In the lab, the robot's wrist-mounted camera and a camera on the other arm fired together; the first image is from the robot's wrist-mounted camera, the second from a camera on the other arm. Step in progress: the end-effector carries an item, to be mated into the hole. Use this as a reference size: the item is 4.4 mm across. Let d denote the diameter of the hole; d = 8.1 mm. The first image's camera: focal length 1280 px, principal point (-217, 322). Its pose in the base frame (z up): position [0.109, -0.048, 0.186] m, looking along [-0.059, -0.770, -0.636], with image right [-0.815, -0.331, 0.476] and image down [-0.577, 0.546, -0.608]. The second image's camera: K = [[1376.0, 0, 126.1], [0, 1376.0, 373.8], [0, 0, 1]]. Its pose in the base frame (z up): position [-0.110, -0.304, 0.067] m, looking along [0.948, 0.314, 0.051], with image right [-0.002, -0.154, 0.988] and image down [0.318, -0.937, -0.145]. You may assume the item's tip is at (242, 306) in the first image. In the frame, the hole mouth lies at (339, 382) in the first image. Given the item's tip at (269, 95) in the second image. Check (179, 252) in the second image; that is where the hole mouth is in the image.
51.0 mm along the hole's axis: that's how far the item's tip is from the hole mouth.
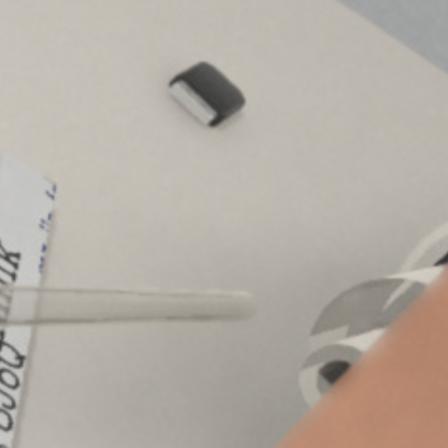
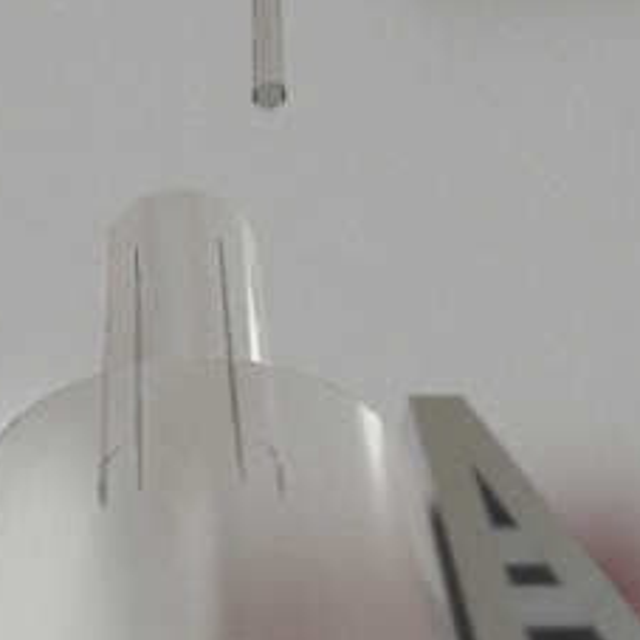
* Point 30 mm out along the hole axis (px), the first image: (283, 405)
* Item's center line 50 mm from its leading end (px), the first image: (98, 306)
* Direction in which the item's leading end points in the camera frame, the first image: [0.62, -0.01, 0.78]
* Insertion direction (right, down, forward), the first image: [0.64, -0.09, 0.77]
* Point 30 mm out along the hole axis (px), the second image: (171, 93)
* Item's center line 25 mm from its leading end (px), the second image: (266, 14)
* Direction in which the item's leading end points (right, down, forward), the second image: [-0.07, 0.62, -0.79]
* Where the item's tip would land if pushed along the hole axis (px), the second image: (309, 350)
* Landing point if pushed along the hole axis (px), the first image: (345, 284)

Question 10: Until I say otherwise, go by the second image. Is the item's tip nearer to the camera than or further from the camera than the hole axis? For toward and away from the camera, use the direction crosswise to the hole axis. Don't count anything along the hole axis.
Further

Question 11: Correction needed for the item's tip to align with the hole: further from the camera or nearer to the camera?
Nearer

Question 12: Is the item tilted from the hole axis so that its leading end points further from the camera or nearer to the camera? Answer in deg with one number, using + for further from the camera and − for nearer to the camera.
-3

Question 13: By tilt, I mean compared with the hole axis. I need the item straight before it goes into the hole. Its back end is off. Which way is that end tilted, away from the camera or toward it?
Away from the camera.

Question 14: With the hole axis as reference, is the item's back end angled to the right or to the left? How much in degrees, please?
Right, 4 degrees

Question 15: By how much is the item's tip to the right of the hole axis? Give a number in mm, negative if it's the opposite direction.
11.4

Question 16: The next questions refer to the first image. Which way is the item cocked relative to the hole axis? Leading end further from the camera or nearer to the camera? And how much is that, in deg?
Further, 2 degrees

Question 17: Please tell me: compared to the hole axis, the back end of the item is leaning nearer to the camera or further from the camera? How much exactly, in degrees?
Nearer, 2 degrees

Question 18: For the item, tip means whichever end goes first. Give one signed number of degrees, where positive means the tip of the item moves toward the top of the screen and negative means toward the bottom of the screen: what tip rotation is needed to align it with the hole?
4

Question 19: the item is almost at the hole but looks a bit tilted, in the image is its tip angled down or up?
its tip is angled down.

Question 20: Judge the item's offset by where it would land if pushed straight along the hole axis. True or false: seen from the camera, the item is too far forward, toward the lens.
True
